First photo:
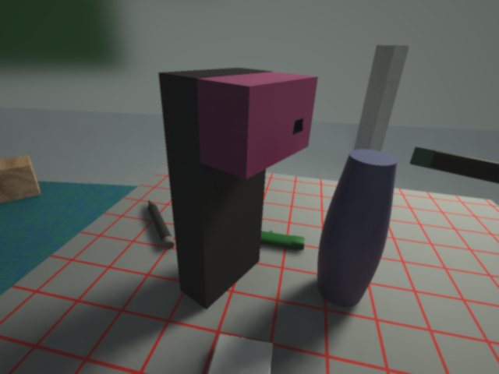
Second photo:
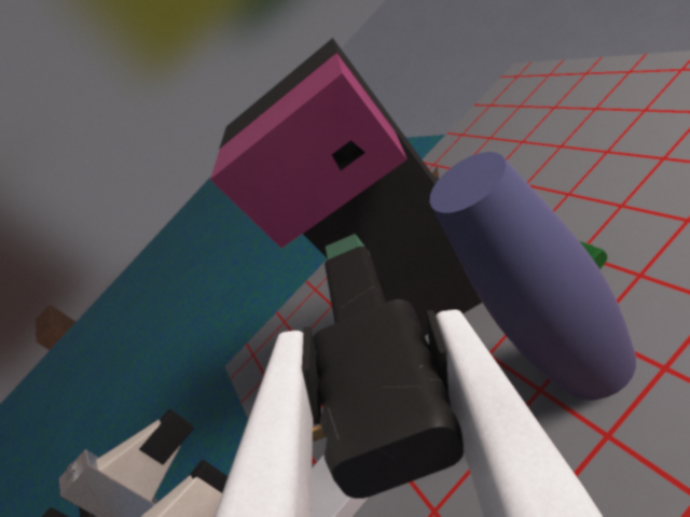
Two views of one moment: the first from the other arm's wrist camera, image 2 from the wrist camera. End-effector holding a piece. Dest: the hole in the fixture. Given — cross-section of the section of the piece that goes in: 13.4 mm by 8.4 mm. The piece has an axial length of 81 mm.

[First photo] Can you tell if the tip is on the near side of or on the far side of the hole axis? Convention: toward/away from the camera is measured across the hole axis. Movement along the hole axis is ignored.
Near side
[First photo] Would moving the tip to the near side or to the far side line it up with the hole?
Far side
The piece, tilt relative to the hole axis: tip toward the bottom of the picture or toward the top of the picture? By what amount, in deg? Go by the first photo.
Down, 1°
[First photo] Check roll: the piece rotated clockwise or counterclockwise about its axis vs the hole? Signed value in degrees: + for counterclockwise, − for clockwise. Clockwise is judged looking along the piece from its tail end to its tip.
-15
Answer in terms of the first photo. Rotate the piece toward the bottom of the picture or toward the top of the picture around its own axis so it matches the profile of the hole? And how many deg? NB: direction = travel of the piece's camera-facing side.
Down, 15°
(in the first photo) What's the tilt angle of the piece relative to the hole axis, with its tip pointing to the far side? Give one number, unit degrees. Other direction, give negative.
-3
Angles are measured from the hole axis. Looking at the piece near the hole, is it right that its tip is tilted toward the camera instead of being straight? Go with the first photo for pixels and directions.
Yes
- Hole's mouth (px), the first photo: (298, 126)
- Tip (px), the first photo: (412, 154)
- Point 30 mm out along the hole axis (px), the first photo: (344, 136)
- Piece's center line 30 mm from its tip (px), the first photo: (488, 170)
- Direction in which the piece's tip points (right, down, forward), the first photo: [-0.83, -0.28, 0.48]
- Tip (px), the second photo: (345, 249)
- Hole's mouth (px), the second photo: (347, 154)
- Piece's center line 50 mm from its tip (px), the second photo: (371, 355)
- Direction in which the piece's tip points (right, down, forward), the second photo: [-0.13, -0.52, 0.84]
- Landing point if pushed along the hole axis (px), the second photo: (333, 164)
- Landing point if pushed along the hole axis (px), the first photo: (292, 128)
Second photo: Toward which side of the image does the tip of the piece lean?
Left
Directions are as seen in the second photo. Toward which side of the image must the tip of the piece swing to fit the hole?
Right
